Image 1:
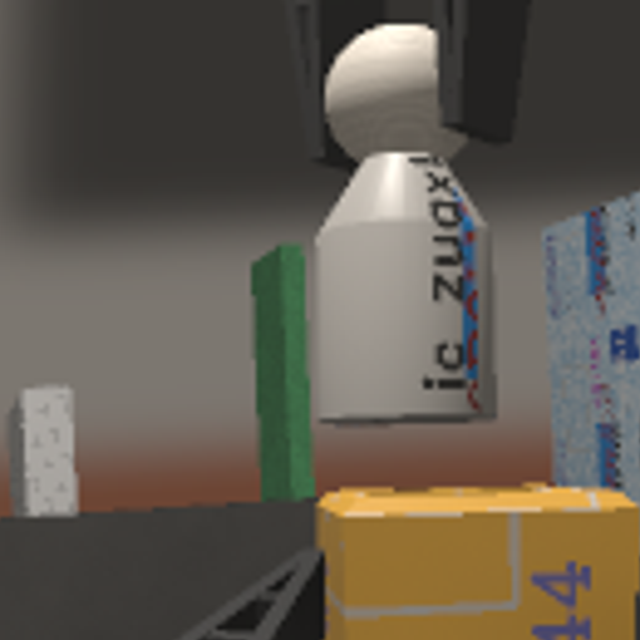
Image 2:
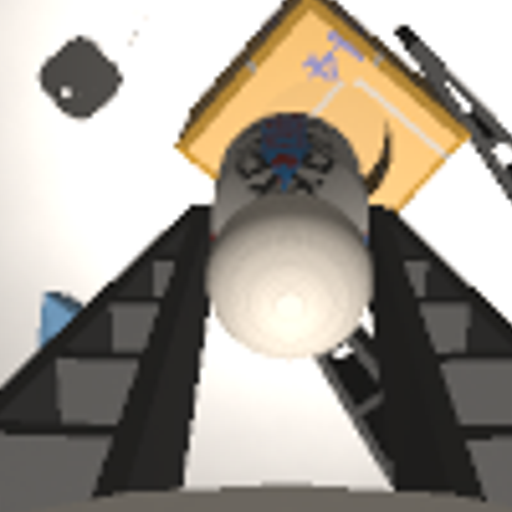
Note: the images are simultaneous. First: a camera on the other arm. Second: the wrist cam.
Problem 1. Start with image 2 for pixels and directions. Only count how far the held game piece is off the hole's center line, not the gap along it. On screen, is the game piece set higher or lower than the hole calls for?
lower
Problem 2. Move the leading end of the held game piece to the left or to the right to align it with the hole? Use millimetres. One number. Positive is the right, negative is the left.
+5.9
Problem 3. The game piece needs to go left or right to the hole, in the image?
Right
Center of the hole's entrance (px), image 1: (457, 491)
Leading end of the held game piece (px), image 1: (407, 421)
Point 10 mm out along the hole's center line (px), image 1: (455, 421)
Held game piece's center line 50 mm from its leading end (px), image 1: (401, 89)
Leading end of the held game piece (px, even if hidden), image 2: (290, 182)
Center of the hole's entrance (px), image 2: (322, 148)
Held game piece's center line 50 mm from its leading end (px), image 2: (289, 280)
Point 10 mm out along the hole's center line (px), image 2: (323, 162)
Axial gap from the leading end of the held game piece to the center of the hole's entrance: 10.2 mm
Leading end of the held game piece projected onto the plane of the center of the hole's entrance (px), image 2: (290, 167)
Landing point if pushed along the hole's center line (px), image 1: (409, 492)
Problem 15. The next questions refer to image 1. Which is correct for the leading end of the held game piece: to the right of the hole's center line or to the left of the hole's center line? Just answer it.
Left
